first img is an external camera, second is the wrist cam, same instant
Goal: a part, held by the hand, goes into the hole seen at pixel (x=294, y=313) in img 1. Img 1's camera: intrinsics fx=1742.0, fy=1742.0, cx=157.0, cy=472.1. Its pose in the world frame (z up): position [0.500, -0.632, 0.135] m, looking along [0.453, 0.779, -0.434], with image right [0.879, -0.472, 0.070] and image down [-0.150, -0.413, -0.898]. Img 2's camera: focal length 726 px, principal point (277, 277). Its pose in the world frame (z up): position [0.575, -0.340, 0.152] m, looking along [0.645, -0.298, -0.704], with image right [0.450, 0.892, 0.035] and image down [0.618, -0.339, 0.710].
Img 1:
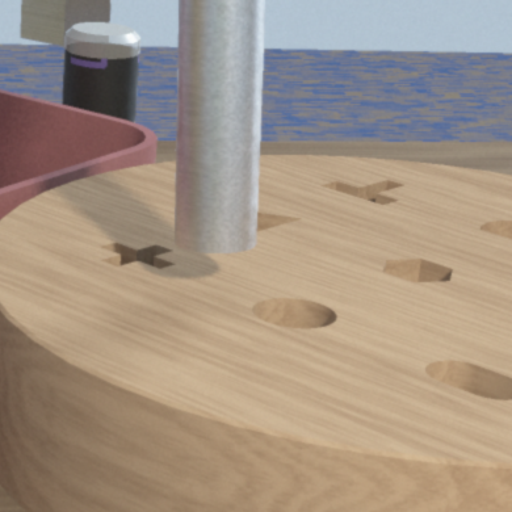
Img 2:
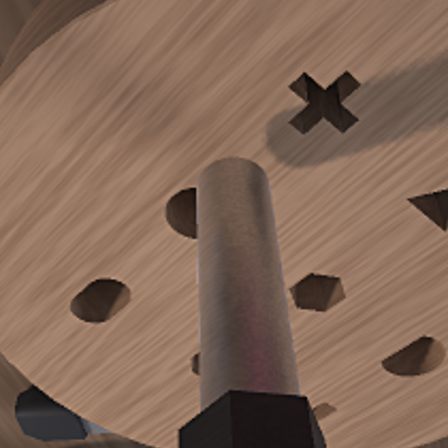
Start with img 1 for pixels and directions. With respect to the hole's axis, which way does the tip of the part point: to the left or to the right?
right

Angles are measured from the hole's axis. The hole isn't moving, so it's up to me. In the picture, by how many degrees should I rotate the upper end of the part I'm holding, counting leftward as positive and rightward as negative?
-3°

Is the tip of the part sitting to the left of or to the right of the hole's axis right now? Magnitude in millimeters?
left, 15 mm

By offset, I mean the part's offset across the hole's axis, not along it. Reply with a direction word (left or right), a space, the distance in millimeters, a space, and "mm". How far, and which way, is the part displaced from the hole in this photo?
left 15 mm

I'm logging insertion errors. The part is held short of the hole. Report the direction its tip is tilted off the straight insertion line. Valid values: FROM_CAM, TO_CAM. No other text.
TO_CAM

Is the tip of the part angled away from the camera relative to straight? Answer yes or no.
no

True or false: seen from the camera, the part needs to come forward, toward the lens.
True

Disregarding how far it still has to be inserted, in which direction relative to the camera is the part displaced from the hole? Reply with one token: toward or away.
away
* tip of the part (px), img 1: (215, 242)
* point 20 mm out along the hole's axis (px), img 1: (307, 200)
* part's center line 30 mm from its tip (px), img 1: (220, 67)
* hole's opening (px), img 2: (199, 214)
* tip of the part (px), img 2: (233, 188)
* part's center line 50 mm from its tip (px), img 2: (249, 390)
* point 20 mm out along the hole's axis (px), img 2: (195, 280)
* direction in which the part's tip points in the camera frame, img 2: [-0.09, -0.67, 0.74]
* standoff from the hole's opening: 9 mm
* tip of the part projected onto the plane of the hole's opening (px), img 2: (233, 160)
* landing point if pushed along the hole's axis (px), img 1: (210, 292)
